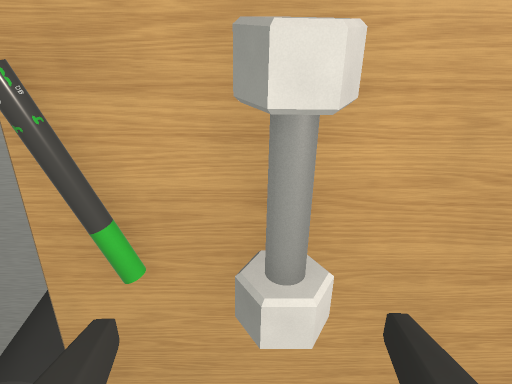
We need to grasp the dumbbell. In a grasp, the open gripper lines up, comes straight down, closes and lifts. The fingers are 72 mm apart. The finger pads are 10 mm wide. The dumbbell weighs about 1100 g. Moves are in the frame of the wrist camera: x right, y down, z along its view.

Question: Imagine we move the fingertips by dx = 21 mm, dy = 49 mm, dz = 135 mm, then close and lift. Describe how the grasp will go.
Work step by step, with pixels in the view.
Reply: Open fingertips: (231, 328) and (345, 326)
Their height above the table: 30 mm
Way in: clear.
The fingers overlap it by 21 mm from their tips.
They meet a corner or a slope.
That's too steep for friction to hold.
Answer: It slips out as the fingers close.

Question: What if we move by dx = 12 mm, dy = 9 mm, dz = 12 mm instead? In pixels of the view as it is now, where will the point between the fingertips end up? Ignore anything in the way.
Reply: (293, 342)

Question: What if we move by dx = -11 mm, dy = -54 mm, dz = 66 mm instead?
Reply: (228, 152)
